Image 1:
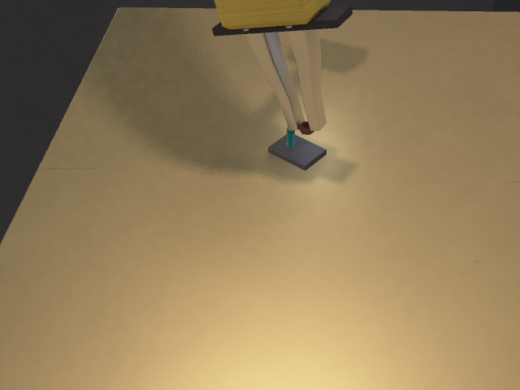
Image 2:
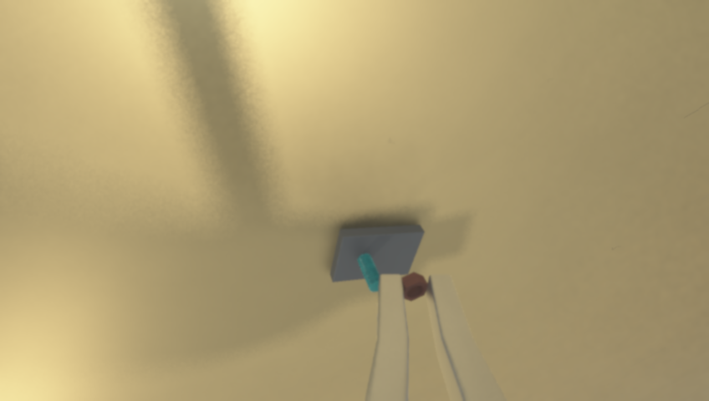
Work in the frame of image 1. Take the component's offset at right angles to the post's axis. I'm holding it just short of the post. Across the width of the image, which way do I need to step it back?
To the left.
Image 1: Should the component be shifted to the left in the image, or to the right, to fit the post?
It should be shifted to the left.
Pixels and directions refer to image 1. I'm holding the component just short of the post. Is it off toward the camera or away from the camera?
It's off toward the camera.
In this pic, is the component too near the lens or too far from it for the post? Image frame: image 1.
Too near
